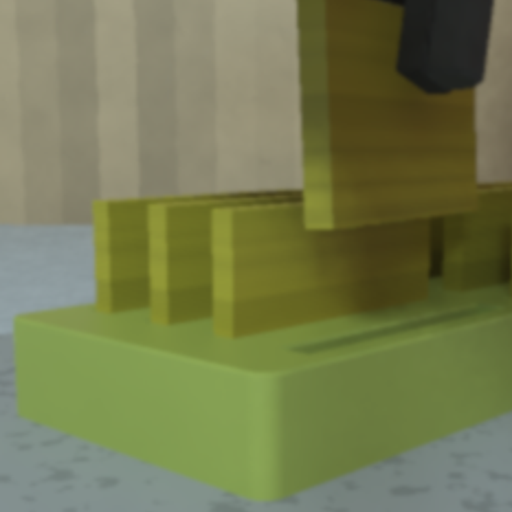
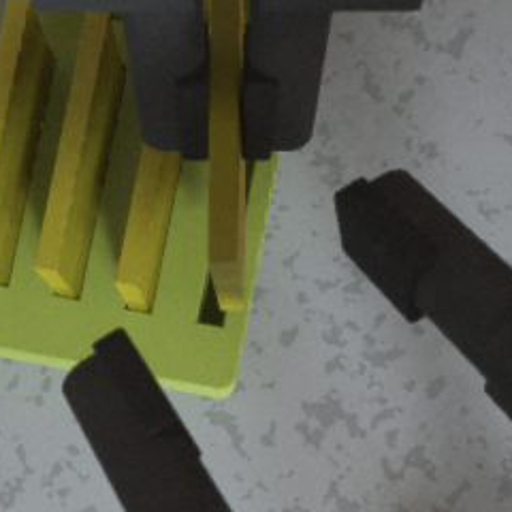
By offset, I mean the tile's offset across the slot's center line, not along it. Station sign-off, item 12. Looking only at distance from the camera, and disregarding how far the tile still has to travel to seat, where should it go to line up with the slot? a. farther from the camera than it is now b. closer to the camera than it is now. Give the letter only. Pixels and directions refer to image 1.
a
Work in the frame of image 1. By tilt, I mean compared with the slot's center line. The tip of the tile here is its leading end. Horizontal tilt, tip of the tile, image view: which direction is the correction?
Left
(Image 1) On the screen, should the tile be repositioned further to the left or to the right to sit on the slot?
It should be repositioned further to the right.
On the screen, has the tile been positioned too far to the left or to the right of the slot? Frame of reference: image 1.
It has been positioned too far to the left.
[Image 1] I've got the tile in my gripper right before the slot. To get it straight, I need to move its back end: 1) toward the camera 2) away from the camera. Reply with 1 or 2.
1
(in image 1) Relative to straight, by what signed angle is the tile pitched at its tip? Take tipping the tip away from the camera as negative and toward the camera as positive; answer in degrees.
+2°
